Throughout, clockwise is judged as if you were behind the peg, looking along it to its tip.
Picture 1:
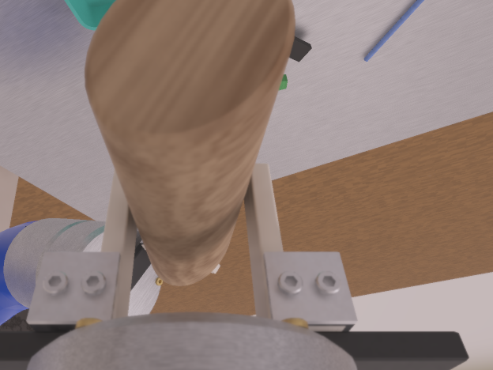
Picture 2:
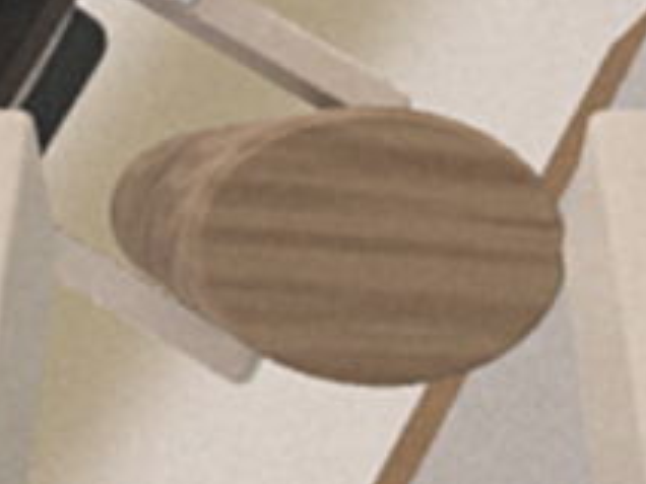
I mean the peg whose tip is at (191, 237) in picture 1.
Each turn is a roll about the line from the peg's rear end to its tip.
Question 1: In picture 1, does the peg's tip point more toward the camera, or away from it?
away
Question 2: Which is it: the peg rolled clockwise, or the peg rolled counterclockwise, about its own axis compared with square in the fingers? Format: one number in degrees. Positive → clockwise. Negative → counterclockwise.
+28
